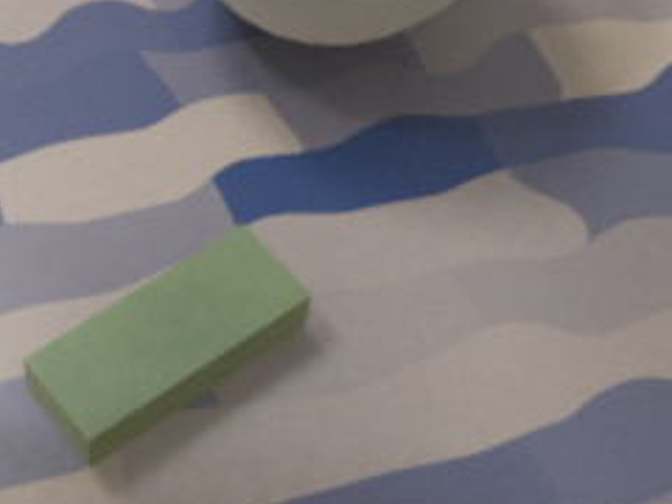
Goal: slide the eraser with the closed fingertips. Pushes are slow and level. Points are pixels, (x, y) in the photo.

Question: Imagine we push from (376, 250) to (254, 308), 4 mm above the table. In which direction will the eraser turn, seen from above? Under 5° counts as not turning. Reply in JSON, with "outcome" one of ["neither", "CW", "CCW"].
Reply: {"outcome": "neither"}
